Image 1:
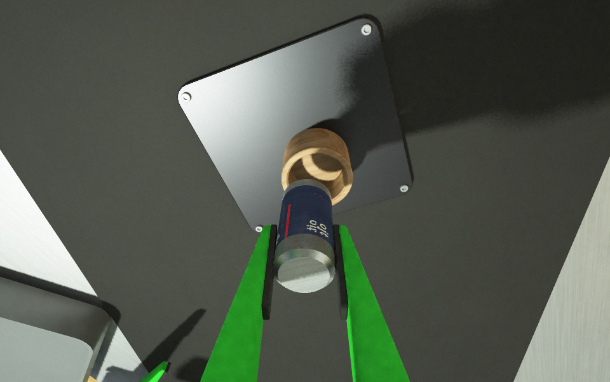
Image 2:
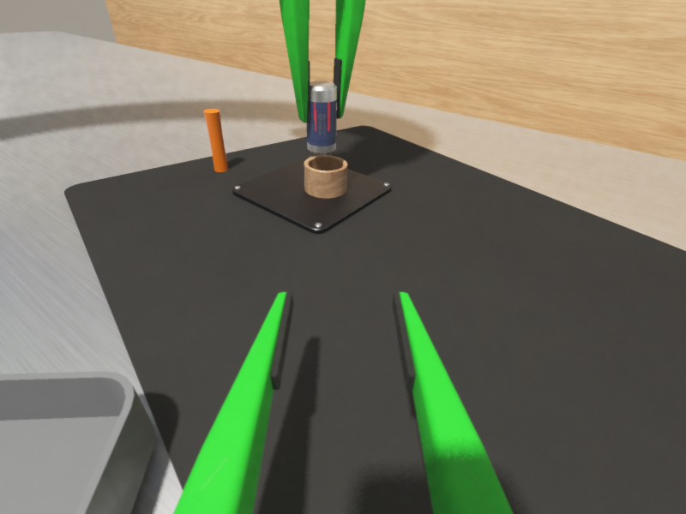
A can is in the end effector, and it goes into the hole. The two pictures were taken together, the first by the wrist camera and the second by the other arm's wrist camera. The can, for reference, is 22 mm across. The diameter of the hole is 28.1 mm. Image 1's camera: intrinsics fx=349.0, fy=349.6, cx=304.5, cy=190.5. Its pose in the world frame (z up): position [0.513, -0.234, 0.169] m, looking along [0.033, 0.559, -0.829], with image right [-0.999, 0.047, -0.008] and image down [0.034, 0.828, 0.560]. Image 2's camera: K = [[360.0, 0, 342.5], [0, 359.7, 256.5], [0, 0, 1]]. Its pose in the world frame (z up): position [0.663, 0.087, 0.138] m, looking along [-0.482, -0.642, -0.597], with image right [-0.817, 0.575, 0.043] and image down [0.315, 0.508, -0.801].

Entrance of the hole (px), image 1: [317, 180]
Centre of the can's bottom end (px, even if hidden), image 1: [307, 196]
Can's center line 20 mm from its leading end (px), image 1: [305, 225]
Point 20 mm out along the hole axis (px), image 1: [318, 204]
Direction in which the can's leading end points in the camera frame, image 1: [0.03, -0.57, 0.82]
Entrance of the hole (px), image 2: [325, 163]
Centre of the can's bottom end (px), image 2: [321, 150]
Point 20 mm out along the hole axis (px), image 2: [326, 138]
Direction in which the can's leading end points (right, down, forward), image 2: [-0.03, 0.79, 0.61]
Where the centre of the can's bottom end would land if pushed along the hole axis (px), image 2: [321, 164]
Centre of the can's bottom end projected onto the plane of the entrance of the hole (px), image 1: [307, 182]
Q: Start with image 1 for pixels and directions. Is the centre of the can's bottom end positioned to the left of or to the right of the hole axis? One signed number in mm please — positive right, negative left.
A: -4.8
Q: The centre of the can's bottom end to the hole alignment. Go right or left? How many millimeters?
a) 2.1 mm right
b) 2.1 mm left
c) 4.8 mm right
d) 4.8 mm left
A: c
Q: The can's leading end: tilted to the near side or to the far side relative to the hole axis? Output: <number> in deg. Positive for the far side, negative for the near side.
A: 0
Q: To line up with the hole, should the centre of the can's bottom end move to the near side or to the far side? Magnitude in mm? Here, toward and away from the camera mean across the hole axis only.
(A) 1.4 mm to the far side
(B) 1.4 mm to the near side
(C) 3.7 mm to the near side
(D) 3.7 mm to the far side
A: B
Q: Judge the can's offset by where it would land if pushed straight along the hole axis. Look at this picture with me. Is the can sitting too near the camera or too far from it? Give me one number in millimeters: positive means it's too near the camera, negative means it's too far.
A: -1.4 mm
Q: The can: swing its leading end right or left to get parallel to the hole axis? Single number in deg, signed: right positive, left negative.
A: -1
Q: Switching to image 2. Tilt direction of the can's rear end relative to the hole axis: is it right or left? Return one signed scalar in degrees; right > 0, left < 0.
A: -1
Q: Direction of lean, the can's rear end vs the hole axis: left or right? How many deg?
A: 1 degree left
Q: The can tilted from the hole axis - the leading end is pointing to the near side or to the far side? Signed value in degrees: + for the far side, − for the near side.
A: 1
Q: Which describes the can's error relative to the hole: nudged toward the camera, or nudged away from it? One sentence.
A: It's nudged toward the camera.
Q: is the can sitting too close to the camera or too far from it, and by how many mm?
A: too close to the camera, 3.7 mm
